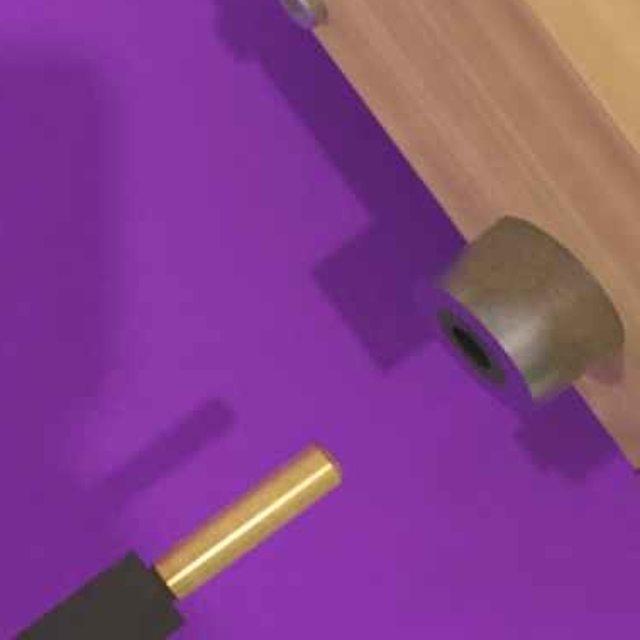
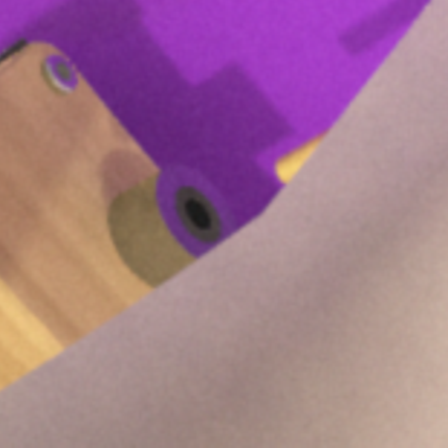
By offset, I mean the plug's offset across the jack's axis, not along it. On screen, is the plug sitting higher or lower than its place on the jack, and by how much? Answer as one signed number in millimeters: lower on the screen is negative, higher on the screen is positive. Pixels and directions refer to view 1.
-1 mm
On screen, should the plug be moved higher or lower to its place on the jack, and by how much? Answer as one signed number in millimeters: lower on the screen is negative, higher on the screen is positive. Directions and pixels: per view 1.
+1 mm
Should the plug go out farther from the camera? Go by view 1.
Yes
